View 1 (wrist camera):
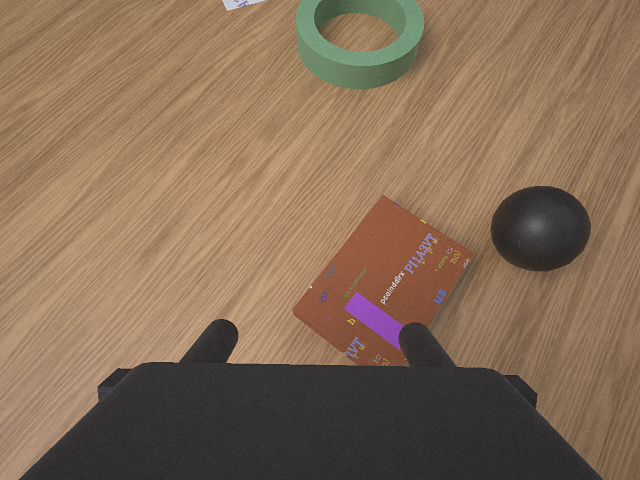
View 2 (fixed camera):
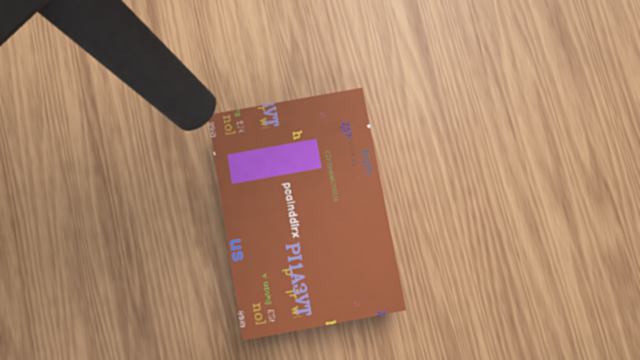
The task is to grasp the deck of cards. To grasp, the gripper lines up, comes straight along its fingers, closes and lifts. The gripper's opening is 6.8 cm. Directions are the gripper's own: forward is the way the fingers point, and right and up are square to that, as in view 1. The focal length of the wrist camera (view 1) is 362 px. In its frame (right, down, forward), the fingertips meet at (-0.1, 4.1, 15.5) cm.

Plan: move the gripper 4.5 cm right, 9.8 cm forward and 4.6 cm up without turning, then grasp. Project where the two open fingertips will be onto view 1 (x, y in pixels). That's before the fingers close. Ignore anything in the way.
(336, 212) and (437, 213)

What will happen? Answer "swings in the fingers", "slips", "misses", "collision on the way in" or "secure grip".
slips

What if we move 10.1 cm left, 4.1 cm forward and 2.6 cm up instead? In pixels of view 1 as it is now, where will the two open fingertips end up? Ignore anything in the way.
(64, 252) and (192, 254)

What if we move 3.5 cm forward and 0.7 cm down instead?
(254, 318) and (382, 321)
